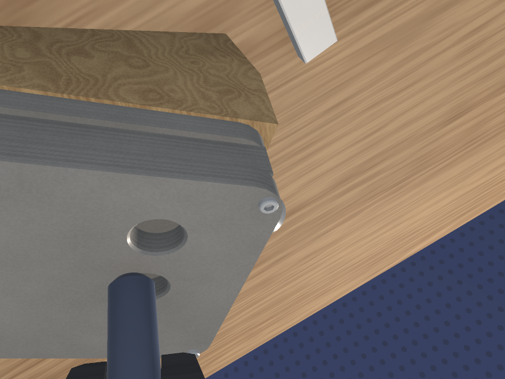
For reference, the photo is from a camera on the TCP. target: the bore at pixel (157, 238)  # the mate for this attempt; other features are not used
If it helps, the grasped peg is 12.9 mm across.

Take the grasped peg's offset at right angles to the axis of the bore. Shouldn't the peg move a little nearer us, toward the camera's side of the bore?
Yes

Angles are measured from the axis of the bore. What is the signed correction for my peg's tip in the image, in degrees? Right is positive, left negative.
4.0°

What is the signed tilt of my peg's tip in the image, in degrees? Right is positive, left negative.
-4.0°

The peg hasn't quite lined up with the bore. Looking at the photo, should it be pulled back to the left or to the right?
It should be pulled back to the right.

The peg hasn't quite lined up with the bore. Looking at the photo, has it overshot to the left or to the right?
It has overshot to the left.

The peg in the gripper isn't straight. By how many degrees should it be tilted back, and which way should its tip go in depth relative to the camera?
4.7°, tip away from the camera
